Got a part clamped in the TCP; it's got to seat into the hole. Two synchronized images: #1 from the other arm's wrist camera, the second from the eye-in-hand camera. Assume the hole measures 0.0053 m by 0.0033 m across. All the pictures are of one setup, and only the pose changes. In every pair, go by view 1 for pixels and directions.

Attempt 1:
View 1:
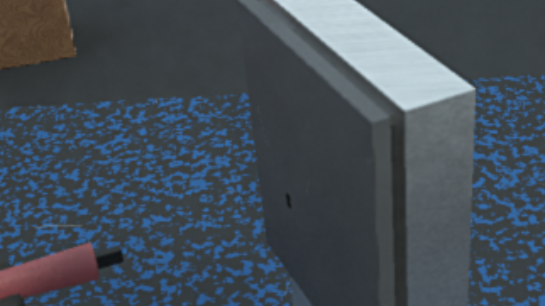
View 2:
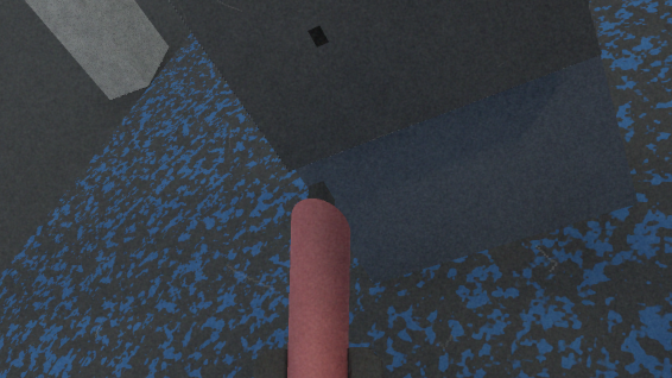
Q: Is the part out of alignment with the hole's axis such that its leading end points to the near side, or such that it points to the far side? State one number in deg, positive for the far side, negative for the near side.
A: 1
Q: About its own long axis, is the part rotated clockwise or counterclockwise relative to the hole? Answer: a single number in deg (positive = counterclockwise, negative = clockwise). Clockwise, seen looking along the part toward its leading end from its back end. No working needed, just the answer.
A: 0

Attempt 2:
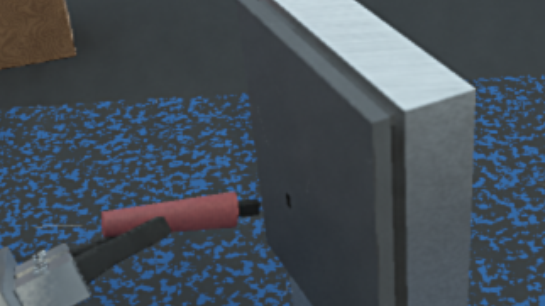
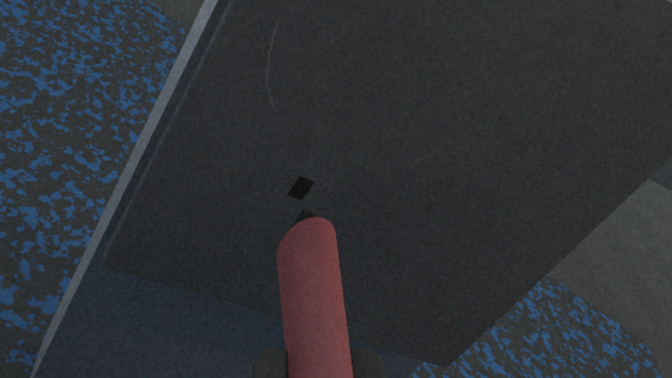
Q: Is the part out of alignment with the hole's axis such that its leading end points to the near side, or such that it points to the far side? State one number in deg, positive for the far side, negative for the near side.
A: 2
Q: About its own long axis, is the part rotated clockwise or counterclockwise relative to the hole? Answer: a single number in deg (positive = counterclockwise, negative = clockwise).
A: -2

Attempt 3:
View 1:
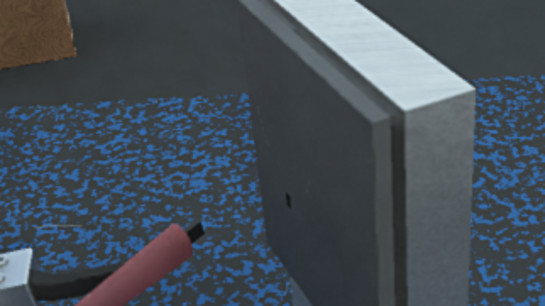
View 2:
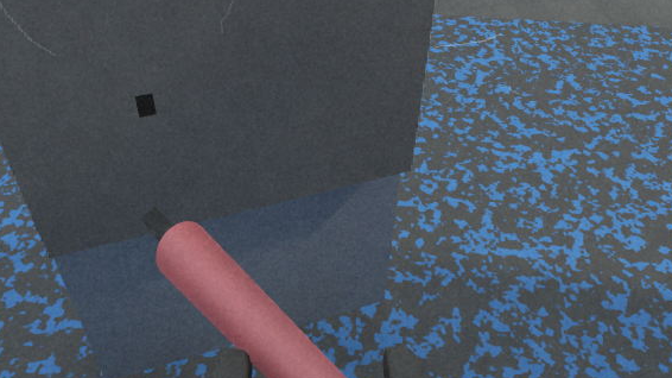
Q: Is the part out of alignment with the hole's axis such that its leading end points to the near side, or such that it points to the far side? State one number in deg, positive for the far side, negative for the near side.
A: 21
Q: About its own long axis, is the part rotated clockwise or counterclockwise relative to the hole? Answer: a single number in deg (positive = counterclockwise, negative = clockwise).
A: 12
